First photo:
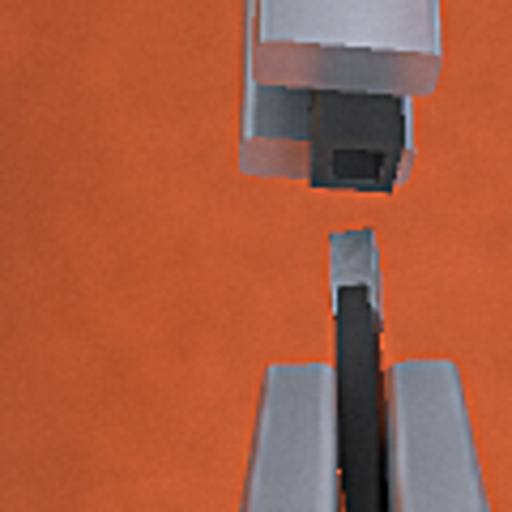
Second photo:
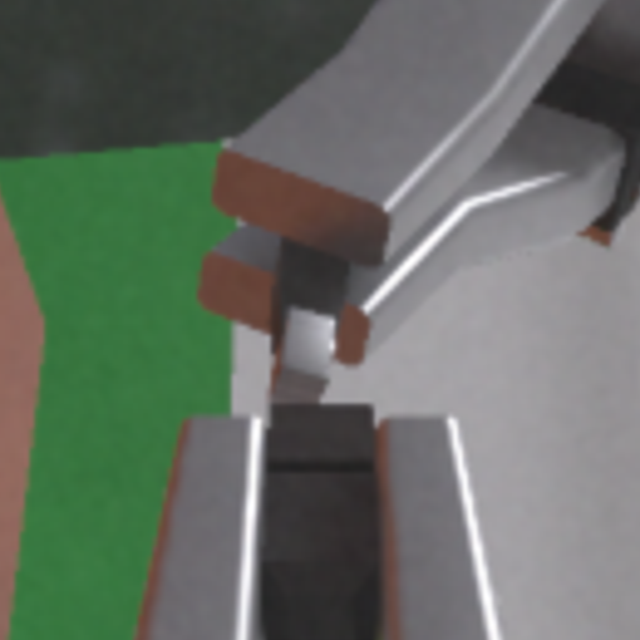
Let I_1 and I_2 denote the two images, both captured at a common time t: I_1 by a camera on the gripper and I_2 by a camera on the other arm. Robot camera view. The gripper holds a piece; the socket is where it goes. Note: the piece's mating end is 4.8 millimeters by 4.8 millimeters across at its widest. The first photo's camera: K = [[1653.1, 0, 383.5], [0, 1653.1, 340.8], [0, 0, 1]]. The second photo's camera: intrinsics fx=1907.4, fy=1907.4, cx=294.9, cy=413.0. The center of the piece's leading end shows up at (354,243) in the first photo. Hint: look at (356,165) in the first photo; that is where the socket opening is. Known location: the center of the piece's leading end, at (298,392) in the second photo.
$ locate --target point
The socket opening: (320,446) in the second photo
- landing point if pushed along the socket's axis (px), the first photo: (353,176)
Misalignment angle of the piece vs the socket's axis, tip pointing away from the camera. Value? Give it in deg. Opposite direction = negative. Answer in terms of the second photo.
+0.5
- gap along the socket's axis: 9 mm
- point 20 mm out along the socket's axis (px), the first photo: (359,321)
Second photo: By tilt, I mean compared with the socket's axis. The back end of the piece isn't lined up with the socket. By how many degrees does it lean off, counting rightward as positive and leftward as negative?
+2.8°
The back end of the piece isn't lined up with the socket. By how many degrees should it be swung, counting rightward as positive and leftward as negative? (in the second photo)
-2.8°
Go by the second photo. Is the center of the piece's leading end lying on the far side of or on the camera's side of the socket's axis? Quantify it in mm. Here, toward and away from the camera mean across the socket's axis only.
0 mm
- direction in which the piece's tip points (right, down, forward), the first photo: [-0.04, -0.84, 0.55]
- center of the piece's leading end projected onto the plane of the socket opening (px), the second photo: (297,446)
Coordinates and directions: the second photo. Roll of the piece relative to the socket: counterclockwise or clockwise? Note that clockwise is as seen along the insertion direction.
counterclockwise
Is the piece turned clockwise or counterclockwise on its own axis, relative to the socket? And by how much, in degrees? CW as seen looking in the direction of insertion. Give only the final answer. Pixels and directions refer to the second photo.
counterclockwise, 18.0°
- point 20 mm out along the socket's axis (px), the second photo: (320,328)
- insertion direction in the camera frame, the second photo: [-0.01, 0.57, -0.82]
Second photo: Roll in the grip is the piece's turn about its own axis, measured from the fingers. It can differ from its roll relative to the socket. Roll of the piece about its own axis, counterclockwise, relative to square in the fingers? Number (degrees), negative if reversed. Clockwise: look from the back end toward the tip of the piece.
+9.0
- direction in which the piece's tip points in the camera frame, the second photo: [-0.06, 0.57, -0.82]
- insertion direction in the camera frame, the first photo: [-0.03, -0.86, 0.51]
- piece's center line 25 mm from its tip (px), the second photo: (312,257)
